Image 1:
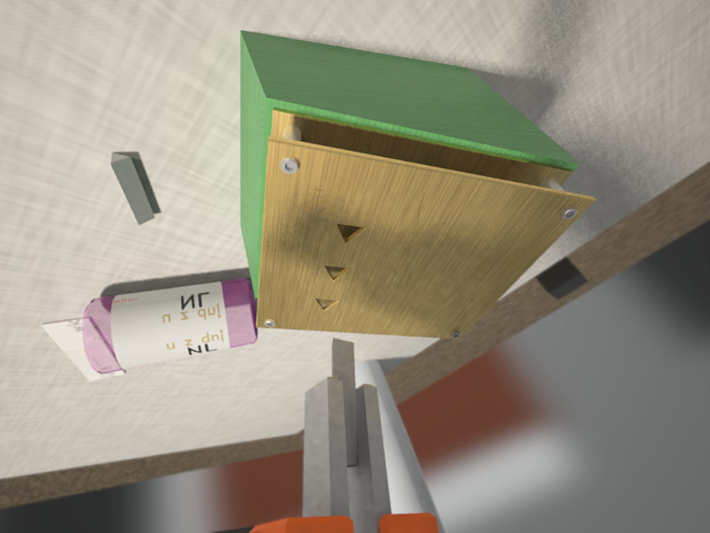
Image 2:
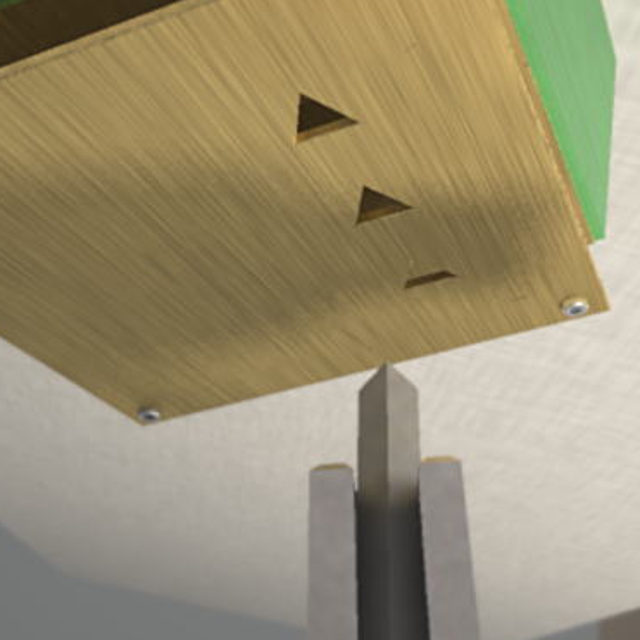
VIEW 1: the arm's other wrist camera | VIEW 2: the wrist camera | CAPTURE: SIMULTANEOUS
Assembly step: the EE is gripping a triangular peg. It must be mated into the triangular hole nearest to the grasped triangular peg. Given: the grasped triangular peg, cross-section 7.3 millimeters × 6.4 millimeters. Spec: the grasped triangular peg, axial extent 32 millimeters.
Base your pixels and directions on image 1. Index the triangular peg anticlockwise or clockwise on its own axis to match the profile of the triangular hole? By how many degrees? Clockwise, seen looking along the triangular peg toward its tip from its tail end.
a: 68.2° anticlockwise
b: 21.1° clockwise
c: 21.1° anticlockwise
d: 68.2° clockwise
c
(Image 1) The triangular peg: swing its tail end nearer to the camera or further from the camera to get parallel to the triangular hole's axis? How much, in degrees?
6.3° nearer
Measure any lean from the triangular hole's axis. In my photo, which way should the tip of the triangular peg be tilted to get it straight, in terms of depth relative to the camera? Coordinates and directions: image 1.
Away from the camera
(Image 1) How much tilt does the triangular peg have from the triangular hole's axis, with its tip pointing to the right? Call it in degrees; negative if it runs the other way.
+1.8
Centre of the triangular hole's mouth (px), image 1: (336, 272)
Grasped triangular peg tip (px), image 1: (339, 341)
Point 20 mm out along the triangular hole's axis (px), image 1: (338, 322)
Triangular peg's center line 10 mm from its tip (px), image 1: (340, 376)
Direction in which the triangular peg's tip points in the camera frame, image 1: [-0.04, -0.83, 0.56]
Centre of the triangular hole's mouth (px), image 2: (378, 207)
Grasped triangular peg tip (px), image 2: (387, 378)
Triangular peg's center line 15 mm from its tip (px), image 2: (389, 496)
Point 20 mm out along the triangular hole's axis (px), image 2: (384, 331)
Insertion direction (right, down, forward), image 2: [-0.08, -0.76, 0.64]
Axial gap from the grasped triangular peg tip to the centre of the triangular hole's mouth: 26.5 mm
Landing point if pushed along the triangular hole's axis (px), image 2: (378, 207)
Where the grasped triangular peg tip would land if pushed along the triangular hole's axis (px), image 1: (335, 272)
